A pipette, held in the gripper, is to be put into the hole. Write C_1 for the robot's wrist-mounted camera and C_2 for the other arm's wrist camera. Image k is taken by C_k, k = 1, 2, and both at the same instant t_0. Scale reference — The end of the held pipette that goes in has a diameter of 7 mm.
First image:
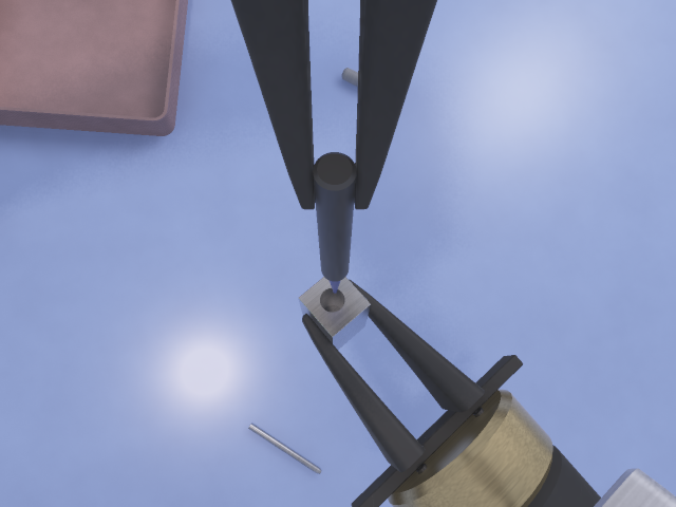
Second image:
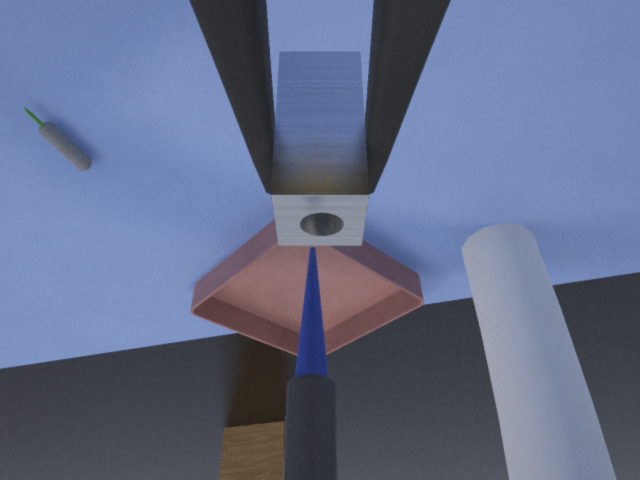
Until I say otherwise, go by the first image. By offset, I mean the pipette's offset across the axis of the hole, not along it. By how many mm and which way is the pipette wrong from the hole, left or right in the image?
1 mm right
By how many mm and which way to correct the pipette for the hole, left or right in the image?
1 mm left
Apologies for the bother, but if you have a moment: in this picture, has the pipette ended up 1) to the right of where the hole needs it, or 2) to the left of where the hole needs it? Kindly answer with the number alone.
1
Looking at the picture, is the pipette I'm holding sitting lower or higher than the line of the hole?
higher
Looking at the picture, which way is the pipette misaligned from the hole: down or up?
Up
